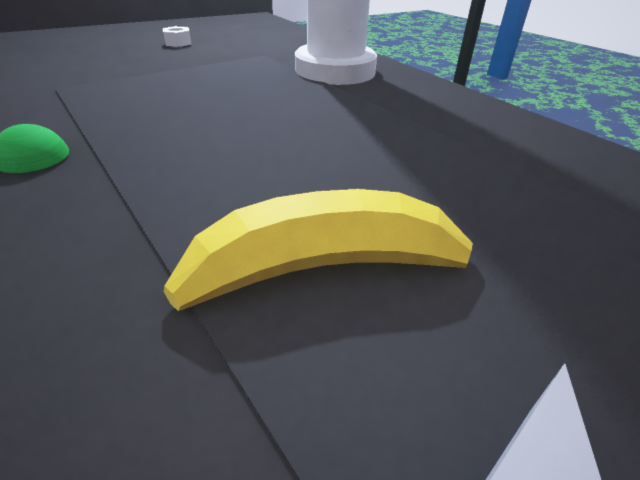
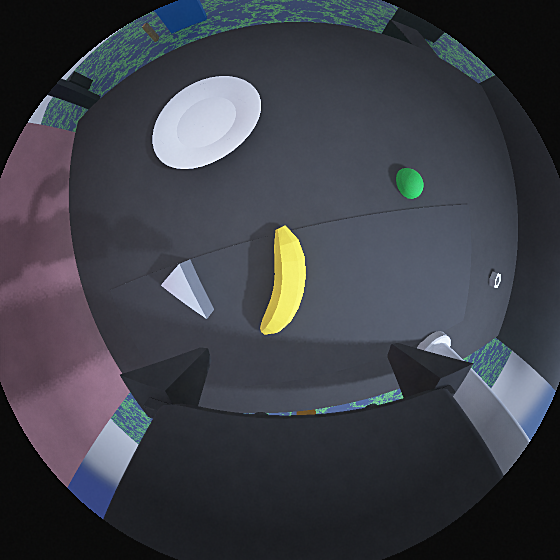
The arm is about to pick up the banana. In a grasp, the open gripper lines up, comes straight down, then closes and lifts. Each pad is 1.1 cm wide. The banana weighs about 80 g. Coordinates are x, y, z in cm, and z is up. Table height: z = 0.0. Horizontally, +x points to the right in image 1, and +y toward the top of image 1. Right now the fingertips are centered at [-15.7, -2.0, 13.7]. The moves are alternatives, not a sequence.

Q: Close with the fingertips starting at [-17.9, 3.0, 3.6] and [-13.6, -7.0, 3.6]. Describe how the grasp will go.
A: The fingers miss it, and close on air.

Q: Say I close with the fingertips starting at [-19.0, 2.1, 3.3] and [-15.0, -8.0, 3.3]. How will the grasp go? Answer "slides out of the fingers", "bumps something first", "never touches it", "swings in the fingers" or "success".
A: never touches it

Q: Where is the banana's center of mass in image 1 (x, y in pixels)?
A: [322, 237]
